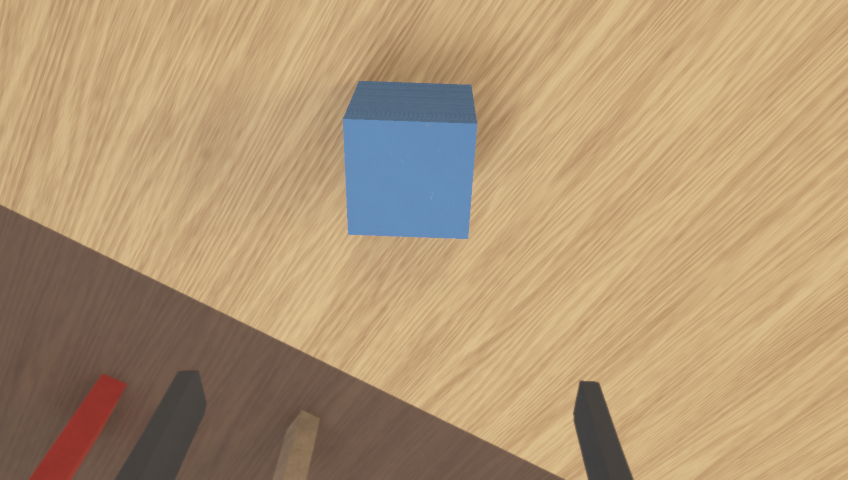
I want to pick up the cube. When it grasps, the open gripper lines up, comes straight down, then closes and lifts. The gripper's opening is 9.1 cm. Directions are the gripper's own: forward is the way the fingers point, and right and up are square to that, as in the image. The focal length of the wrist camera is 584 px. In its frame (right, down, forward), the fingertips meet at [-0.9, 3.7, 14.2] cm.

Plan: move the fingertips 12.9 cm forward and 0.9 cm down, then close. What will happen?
The fingers miss it, and close on air.

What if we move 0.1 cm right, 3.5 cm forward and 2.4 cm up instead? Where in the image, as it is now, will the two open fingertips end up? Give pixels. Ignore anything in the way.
[233, 229] and [566, 236]

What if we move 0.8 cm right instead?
[234, 387] and [609, 397]
